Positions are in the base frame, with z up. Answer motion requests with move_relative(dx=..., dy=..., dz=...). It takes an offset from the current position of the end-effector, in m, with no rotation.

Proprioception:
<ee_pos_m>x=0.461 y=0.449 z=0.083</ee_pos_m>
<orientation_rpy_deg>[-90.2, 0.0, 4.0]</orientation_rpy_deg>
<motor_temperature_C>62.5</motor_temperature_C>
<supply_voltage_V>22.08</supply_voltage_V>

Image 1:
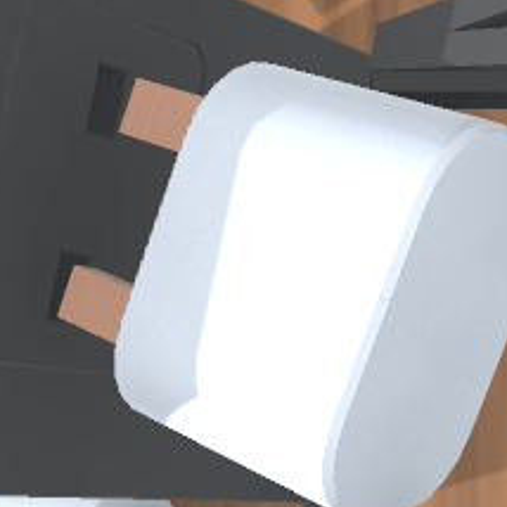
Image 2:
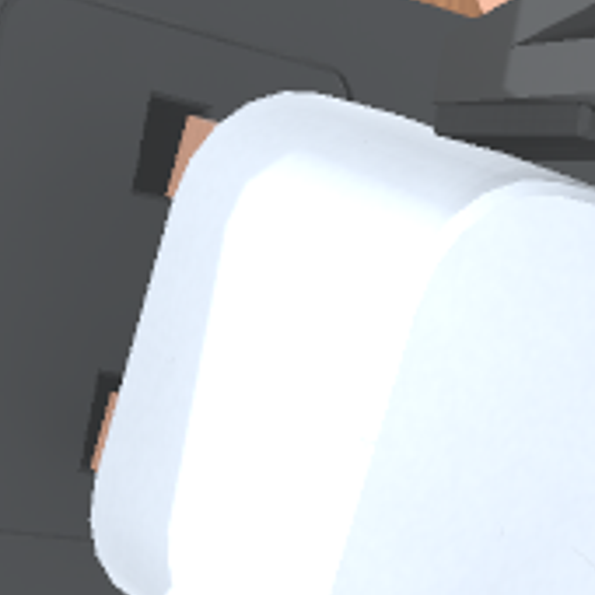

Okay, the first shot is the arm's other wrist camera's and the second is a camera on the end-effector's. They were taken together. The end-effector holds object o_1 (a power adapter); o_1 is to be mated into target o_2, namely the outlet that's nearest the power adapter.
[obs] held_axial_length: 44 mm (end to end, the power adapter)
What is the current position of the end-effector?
x=0.461 y=0.449 z=0.083
